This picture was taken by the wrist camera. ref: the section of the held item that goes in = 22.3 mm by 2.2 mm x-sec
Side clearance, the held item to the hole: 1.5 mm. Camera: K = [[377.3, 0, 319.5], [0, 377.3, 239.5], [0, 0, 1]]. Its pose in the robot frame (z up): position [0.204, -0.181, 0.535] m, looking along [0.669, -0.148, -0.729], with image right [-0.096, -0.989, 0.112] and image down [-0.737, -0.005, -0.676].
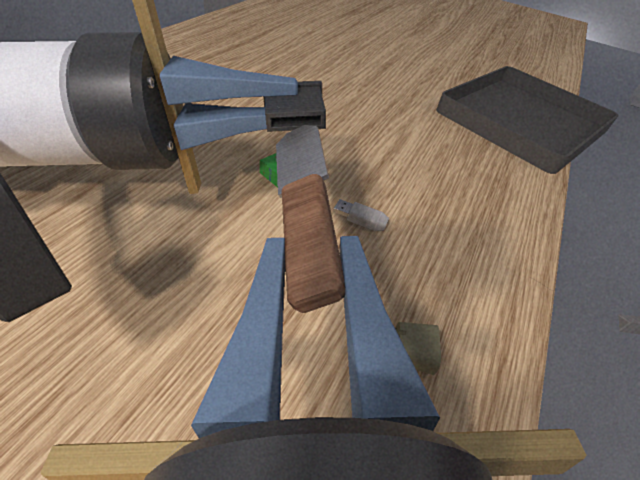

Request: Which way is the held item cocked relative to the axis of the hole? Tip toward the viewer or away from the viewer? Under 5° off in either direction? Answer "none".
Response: none
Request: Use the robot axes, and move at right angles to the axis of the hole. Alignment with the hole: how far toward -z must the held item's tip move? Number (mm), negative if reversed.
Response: -3.7
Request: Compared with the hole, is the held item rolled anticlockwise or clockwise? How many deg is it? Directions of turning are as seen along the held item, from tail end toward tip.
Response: 23° anticlockwise
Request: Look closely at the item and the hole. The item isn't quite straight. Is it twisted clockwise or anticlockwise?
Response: anticlockwise
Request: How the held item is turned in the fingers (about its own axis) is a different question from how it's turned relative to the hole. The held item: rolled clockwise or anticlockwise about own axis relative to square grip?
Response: Anticlockwise
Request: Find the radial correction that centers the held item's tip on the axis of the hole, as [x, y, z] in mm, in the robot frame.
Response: [0.3, 0.2, 3.7]
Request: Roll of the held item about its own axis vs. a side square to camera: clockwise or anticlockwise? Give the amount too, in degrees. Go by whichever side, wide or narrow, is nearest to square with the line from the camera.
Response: 19° anticlockwise
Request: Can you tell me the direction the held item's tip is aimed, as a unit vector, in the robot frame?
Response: [1.00, 0.00, -0.08]
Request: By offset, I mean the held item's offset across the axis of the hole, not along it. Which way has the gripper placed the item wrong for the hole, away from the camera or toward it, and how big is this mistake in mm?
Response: Away from the camera, 3.7 mm.
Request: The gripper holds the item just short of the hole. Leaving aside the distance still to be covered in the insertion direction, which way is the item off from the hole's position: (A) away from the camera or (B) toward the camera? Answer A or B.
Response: A
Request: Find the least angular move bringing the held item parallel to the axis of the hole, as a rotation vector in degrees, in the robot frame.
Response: [0, 0, 0]
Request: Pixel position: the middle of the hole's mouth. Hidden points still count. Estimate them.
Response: (296, 121)
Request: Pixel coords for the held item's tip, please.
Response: (296, 129)
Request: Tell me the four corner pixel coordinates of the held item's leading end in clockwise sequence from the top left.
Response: (286, 133), (305, 124), (306, 126), (287, 134)
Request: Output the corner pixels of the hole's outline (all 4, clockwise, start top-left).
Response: (270, 118), (321, 115), (321, 125), (271, 127)
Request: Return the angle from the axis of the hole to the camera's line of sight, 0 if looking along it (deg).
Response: 26
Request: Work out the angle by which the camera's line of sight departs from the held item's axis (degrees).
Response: 27
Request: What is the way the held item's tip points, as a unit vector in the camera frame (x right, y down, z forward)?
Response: [-0.10, -0.68, 0.72]
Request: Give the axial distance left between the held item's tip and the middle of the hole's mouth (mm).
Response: 1.6
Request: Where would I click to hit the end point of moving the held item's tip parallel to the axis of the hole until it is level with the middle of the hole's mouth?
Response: (296, 128)
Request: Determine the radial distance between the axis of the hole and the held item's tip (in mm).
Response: 3.7
